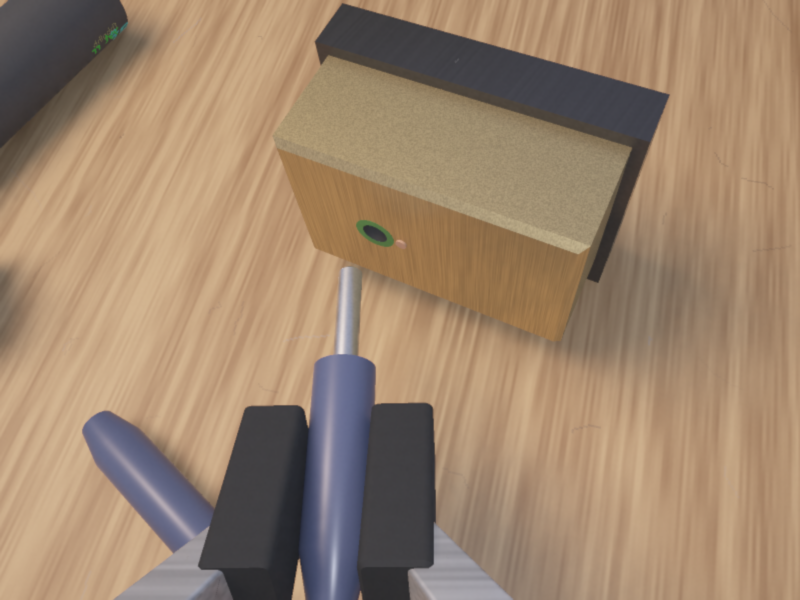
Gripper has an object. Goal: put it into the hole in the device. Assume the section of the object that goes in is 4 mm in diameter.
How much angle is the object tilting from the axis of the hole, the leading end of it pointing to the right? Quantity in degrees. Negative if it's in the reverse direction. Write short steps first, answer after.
Leading end at (350, 270)
30 mm back along its center line: (340, 443)
If it were straight, that would be at (258, 430)
The difference has a component of 76.2 px to the right
At about 6.76 px/mm, that's 76.2 / 6.76 = 11.3 mm
Its rear end leans asin(11.3 / 30) = 22° that way, so its leading end points to the left
Answer: -22

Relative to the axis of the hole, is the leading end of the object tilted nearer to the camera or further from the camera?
further
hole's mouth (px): (375, 233)
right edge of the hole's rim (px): (386, 240)
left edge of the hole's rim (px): (363, 226)
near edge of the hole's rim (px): (378, 228)
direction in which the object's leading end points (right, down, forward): [0.00, -0.85, 0.52]
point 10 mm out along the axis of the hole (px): (348, 279)

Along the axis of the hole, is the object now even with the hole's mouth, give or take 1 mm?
no
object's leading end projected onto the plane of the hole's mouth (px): (374, 230)
